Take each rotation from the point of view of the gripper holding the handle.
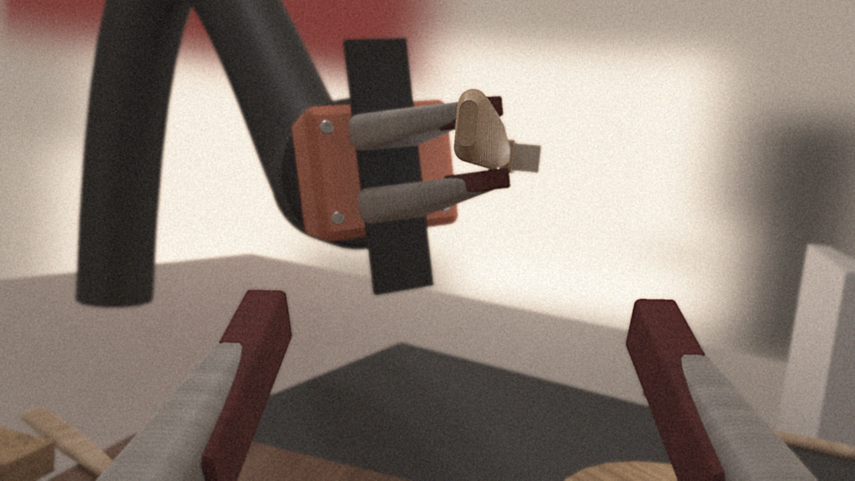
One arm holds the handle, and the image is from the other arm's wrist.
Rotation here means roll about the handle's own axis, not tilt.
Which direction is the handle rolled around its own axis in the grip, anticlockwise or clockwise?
Anticlockwise

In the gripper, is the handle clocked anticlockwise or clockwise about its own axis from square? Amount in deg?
12 degrees anticlockwise
